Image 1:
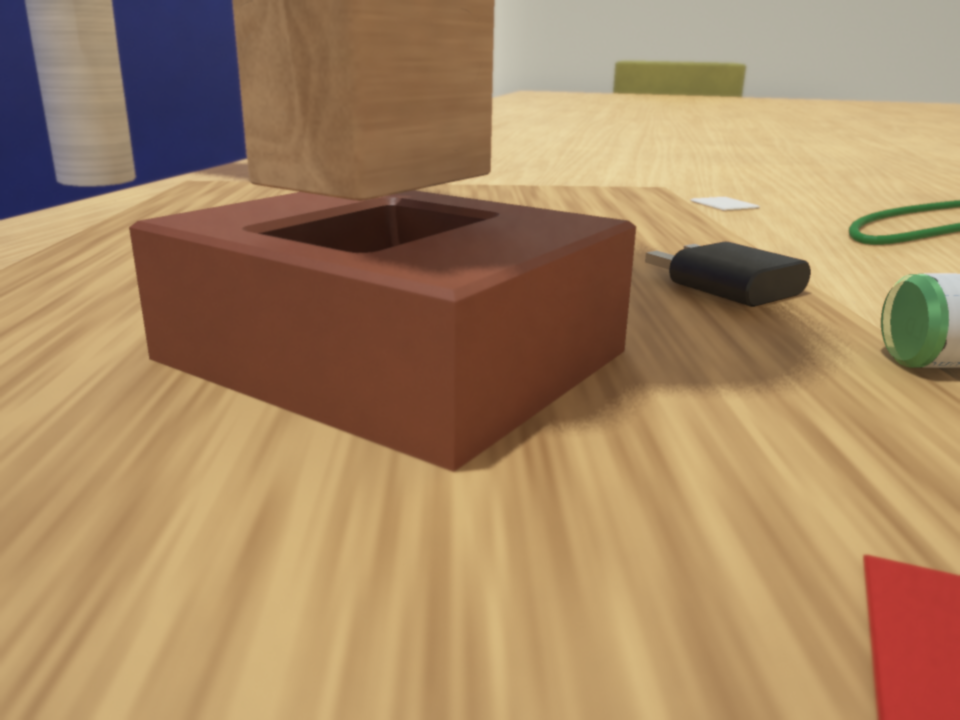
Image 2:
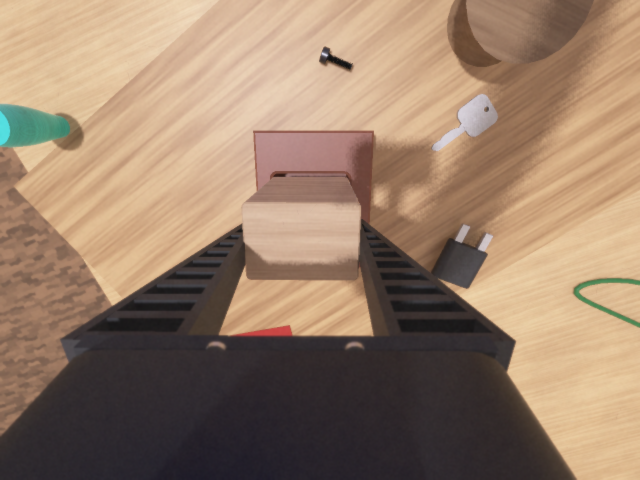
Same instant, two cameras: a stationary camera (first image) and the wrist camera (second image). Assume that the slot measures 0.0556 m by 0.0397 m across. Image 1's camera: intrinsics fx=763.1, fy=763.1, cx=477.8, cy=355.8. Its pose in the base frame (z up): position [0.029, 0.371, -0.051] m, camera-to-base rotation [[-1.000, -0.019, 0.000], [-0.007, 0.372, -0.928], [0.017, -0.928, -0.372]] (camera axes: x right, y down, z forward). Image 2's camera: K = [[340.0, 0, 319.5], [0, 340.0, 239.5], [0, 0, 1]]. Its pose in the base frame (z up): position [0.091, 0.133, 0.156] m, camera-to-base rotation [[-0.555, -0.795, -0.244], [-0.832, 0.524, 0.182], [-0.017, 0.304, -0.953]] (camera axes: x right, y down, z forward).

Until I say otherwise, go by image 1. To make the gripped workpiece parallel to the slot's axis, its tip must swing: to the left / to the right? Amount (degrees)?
0°
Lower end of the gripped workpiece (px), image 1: (376, 178)
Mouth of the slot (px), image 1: (378, 220)
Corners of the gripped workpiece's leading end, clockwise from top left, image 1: (249, 183), (388, 162), (490, 174), (360, 201)
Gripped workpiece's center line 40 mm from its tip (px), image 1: (371, 10)
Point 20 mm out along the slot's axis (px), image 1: (375, 142)
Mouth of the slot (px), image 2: (310, 200)
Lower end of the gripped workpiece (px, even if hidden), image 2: (310, 203)
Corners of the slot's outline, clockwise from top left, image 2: (272, 173), (348, 174), (347, 226), (274, 226)
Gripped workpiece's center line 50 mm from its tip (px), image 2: (306, 221)
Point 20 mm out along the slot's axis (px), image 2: (309, 206)
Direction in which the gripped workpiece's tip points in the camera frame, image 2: [0.02, -0.30, 0.95]
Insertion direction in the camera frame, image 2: [0.02, -0.30, 0.95]
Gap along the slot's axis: 0.0110 m
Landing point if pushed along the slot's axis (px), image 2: (310, 200)
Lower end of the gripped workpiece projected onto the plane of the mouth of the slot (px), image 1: (378, 220)
